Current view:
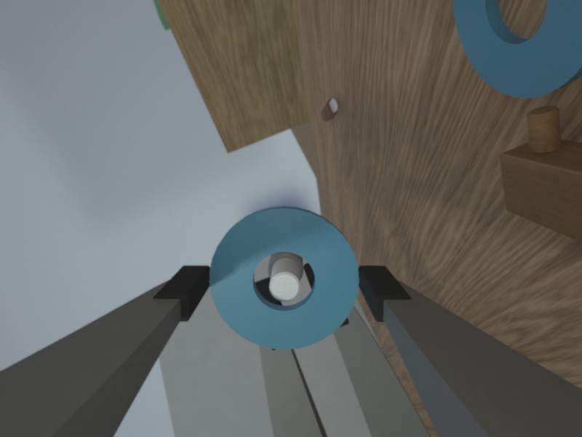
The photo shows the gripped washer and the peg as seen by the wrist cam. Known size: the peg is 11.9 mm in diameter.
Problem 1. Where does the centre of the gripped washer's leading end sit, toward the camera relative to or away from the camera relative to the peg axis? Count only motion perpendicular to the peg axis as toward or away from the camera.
toward
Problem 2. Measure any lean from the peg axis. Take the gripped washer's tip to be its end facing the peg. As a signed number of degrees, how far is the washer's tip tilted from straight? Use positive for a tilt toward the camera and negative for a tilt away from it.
+2°
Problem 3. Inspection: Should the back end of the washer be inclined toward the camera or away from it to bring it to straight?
The back end should be inclined 2° toward the camera.
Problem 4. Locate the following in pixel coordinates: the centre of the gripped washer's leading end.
[284, 277]
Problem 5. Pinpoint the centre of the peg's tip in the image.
[284, 287]
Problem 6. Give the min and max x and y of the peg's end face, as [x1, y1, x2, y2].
[271, 274, 298, 300]
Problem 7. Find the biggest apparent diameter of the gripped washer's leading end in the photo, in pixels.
145 px
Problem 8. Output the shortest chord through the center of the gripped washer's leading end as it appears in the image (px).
136 px
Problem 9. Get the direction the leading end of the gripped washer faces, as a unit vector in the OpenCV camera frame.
[0.01, -0.21, 0.98]
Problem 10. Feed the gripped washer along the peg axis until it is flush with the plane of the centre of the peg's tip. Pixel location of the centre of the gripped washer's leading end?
[284, 275]
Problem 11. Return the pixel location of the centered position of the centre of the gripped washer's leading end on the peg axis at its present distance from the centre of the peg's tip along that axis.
[284, 290]
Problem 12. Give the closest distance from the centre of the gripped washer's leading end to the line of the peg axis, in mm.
5.0 mm
